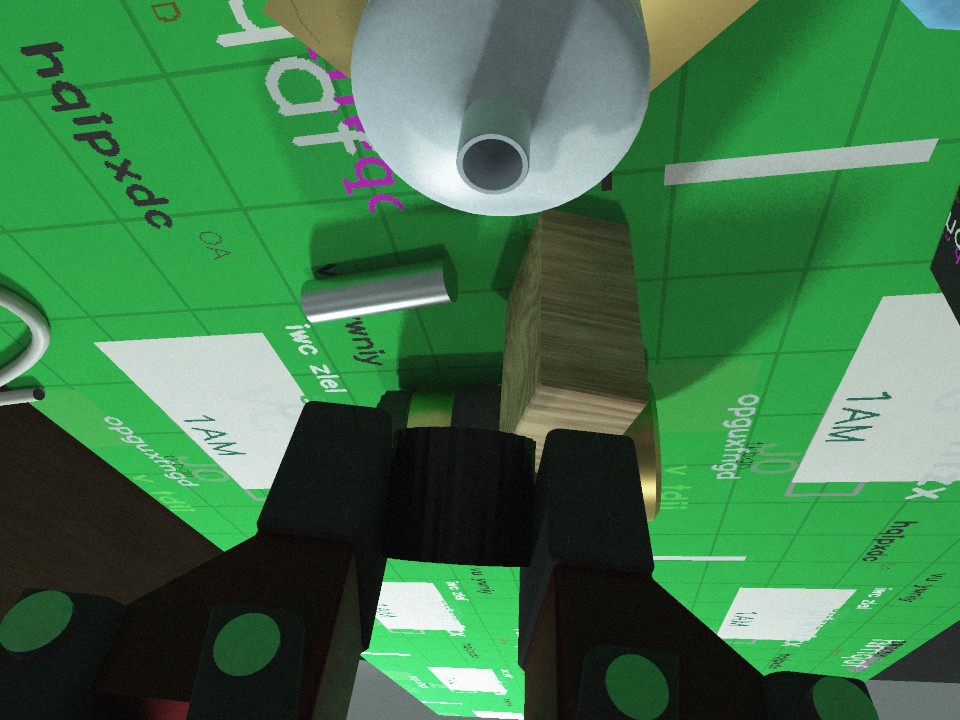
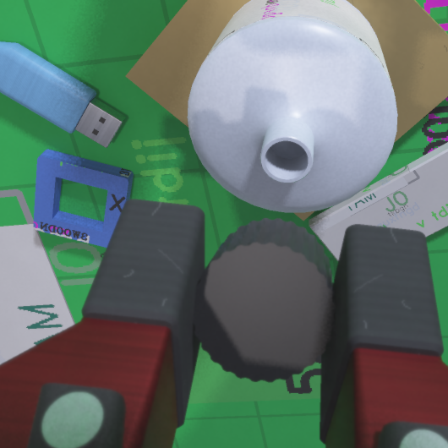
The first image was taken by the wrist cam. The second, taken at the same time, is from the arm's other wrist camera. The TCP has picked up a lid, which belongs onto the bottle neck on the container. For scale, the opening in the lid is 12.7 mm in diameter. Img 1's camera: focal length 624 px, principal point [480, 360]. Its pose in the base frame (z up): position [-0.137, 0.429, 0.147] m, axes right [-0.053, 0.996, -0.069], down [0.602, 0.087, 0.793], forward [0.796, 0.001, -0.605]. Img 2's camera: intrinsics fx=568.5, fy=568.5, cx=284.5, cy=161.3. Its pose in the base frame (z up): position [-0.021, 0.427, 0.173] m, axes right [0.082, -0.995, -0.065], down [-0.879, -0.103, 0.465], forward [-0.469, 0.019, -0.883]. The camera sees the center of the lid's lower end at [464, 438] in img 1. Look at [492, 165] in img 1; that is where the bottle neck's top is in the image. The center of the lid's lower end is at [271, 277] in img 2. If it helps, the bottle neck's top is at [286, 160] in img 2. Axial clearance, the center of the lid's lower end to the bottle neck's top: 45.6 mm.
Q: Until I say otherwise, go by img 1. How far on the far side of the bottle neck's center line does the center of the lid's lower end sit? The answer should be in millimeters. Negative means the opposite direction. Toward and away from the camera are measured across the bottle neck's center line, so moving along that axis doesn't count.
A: 5.5
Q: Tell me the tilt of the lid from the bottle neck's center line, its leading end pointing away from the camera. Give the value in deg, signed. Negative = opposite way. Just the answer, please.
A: -22
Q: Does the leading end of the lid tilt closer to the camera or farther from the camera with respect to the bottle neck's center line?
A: closer
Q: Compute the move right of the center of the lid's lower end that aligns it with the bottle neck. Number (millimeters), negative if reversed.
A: 0.3
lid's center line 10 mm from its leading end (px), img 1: [458, 526]
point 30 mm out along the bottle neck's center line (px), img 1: [479, 309]
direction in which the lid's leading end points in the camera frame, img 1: [0.06, -0.96, 0.27]
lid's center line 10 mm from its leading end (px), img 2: [265, 302]
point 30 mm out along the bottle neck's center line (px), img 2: [275, 242]
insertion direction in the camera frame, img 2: [0.06, -0.47, 0.88]
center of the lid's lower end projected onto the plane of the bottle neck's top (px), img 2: [290, 137]
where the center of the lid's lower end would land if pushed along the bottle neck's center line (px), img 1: [488, 194]
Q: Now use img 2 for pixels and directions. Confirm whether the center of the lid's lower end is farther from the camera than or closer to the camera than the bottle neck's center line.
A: closer
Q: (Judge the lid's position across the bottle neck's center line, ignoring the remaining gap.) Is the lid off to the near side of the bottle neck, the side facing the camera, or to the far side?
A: near
